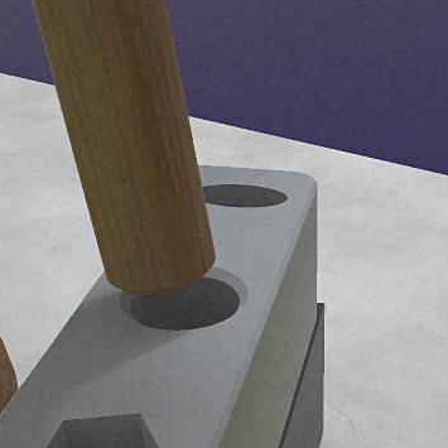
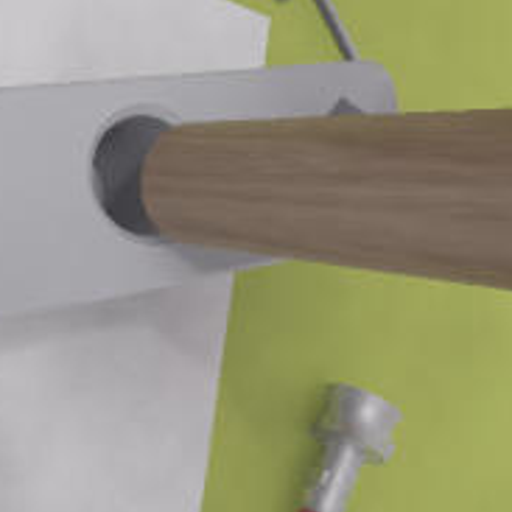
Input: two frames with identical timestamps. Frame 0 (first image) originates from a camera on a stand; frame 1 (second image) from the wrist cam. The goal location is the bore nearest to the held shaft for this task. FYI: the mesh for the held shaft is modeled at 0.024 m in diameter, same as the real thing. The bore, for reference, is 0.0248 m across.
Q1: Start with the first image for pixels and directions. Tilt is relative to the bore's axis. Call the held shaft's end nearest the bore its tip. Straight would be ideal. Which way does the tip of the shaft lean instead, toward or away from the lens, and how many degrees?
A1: Toward the lens, 5.0°
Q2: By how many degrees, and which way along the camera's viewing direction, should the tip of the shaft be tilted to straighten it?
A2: 5.0° away from the camera
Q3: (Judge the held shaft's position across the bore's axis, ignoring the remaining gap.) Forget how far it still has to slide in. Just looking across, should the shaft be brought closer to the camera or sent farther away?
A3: farther away
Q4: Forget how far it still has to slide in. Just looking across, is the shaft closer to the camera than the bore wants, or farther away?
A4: closer
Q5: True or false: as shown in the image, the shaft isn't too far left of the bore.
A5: False
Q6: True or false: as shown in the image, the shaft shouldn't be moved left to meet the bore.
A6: True
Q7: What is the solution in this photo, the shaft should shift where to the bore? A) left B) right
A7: B
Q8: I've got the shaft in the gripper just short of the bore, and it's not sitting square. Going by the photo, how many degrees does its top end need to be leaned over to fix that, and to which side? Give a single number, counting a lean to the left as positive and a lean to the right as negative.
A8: -6.4°
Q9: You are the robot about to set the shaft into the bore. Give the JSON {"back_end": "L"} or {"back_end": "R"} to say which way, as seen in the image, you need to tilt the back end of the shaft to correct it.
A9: {"back_end": "R"}
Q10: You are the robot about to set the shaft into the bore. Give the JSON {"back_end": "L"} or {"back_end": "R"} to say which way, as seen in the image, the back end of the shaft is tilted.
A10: {"back_end": "L"}
